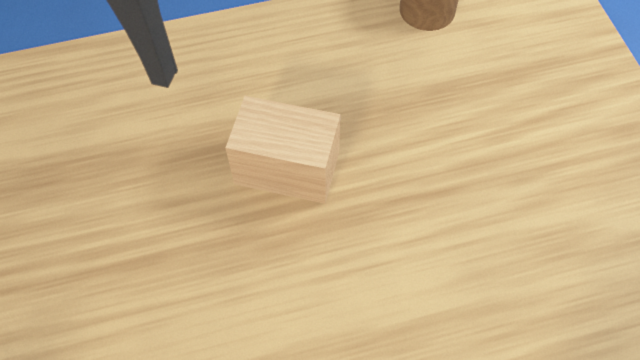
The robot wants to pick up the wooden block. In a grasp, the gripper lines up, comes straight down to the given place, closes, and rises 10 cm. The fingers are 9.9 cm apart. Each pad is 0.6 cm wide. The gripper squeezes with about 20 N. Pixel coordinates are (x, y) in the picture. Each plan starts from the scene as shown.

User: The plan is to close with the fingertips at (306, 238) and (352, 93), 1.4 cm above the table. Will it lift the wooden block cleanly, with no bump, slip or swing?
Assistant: Yes.

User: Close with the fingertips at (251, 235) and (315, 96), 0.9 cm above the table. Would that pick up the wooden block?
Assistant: Yes

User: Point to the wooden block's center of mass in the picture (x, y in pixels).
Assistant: (285, 150)

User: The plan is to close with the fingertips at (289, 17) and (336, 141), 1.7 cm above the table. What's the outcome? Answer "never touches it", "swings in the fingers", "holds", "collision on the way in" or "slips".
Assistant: collision on the way in

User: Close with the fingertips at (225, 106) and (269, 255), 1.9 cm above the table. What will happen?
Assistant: It slips out as the fingers close.

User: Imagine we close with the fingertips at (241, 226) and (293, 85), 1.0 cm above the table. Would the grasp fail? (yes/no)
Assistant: no
